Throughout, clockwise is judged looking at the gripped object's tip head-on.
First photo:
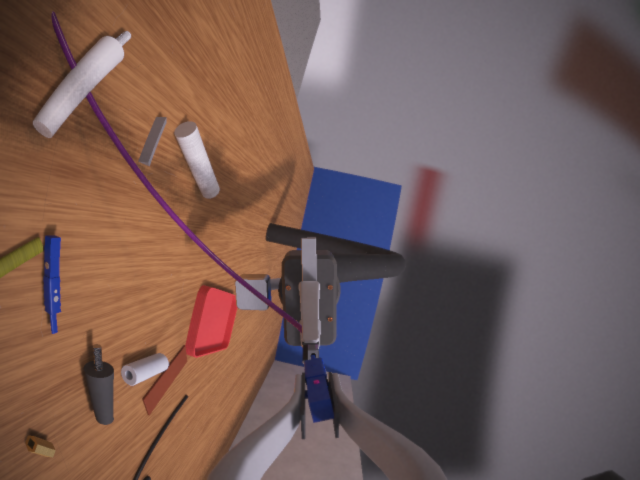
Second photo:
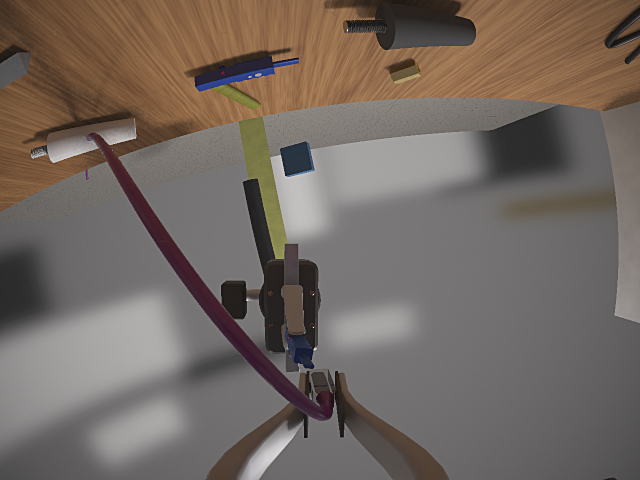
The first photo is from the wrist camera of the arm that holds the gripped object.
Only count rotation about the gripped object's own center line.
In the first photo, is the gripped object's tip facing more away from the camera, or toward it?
away

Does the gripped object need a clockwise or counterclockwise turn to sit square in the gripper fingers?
counterclockwise
